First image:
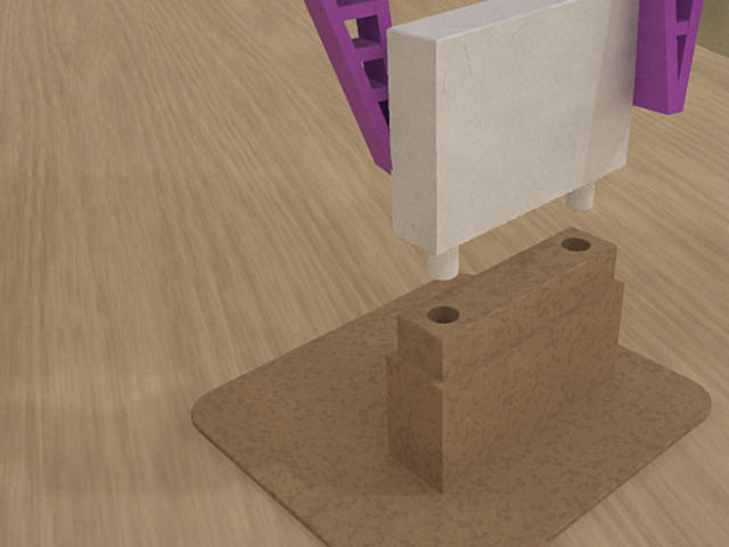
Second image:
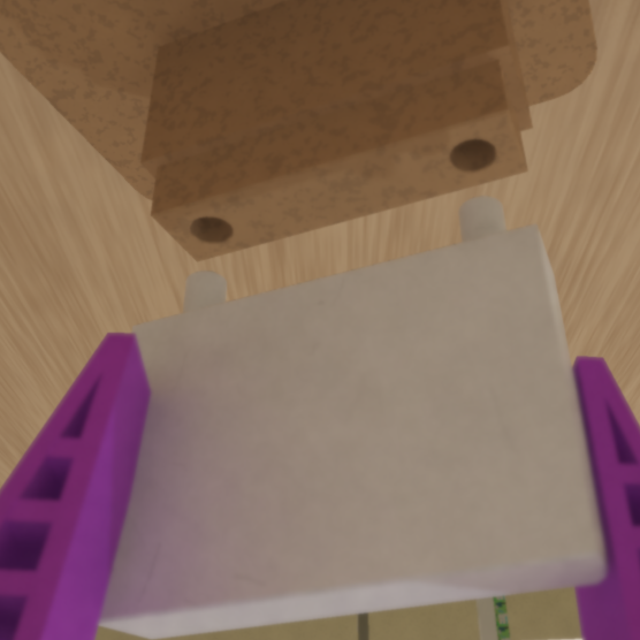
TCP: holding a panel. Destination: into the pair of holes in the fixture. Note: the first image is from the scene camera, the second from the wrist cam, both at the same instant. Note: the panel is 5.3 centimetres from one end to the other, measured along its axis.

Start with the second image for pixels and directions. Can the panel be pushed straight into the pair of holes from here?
Yes. It's lined up and straight, so push it straight in.
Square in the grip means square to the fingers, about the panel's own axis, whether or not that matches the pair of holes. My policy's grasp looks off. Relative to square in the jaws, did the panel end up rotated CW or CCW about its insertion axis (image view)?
CCW
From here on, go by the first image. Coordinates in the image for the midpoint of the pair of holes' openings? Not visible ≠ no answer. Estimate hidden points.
[513, 277]
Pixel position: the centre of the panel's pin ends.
[514, 238]
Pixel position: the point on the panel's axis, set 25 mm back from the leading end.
[519, 135]
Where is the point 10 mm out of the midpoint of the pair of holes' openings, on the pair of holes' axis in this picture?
[514, 239]
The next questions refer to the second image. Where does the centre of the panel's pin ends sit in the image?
[336, 245]
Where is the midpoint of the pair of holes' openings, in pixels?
[335, 195]
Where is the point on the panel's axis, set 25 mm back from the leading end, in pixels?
[338, 390]
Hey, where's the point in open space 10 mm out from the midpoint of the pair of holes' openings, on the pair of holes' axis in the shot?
[336, 244]
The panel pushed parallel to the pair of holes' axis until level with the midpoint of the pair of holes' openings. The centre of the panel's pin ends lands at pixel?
[335, 195]
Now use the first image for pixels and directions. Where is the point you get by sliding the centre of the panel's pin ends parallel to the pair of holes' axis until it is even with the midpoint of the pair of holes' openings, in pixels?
[513, 277]
